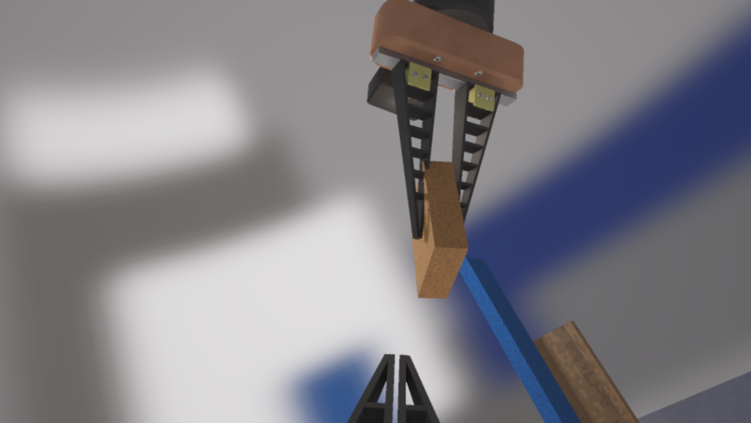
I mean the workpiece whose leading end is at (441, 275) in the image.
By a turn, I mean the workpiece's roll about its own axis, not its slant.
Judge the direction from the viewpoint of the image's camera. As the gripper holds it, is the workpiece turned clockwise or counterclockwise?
counterclockwise
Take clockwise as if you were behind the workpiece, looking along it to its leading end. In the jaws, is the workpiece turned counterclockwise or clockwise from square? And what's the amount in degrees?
17° clockwise
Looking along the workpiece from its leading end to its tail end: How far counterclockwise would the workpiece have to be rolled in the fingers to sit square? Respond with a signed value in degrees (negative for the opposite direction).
-17
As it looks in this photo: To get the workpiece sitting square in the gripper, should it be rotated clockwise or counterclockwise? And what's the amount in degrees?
17° clockwise
